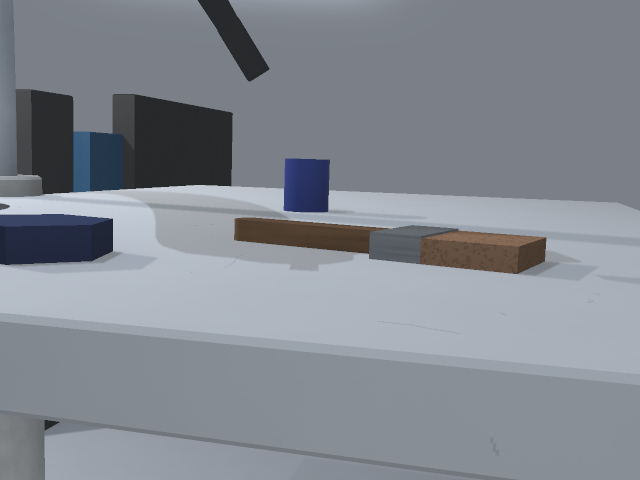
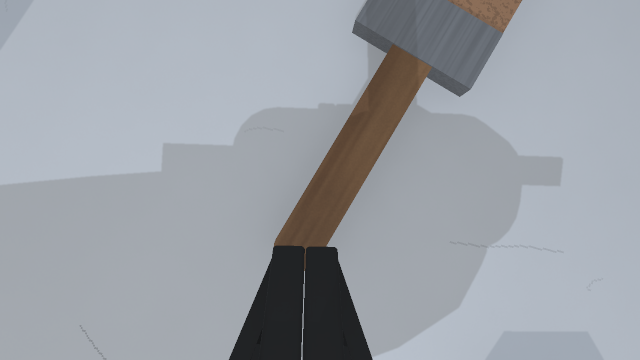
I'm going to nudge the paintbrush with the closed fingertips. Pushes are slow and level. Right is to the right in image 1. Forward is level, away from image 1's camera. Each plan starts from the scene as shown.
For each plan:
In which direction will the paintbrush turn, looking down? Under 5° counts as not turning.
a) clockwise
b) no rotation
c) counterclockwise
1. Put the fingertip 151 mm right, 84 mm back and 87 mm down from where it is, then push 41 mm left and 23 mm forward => b
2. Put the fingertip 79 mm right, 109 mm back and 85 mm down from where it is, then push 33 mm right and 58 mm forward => c
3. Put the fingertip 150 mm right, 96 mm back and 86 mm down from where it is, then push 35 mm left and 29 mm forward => b
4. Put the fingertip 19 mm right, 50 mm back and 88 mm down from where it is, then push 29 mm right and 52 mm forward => a
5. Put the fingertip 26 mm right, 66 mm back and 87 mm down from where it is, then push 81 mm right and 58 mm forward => a
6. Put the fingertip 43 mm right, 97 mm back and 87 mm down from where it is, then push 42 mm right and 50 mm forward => c
